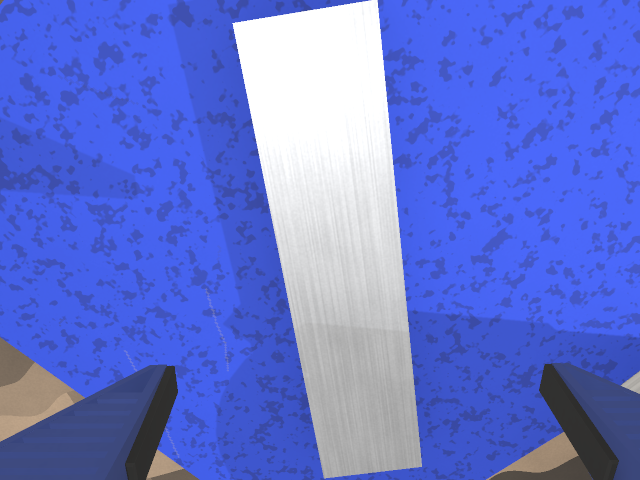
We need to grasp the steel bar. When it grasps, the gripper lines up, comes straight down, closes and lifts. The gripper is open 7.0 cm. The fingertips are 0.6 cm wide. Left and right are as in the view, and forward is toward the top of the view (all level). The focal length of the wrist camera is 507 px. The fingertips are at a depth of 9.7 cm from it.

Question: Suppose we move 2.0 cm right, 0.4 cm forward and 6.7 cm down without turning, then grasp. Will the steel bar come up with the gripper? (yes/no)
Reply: no

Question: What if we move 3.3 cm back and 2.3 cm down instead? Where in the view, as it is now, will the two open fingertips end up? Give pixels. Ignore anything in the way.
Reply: [212, 424] and [483, 423]

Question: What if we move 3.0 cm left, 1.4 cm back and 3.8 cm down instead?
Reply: [107, 329] and [366, 328]

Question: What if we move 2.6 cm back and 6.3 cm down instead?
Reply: [233, 319] and [448, 318]

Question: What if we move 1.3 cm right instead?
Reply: [243, 378] and [606, 376]

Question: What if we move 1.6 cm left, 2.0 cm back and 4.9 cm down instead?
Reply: [170, 327] and [407, 326]

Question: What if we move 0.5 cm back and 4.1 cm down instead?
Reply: [215, 294] and [474, 293]

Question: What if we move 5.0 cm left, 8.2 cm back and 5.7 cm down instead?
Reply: [102, 463] and [298, 462]

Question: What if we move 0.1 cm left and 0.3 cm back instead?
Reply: [171, 390] and [531, 388]
